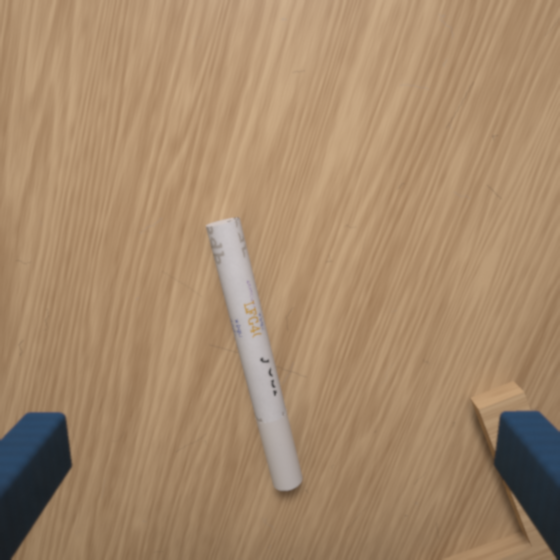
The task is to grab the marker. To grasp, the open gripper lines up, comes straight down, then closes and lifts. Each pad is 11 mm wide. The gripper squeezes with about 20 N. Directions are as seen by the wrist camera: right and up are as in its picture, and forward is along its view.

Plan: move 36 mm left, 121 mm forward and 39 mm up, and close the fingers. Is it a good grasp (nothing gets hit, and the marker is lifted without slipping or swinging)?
No.

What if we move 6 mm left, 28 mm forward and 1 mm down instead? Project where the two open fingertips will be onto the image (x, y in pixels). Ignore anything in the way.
(90, 410) and (425, 409)

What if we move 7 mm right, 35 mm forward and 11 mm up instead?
(148, 361) and (467, 360)

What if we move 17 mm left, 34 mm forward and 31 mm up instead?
(59, 290) and (379, 289)
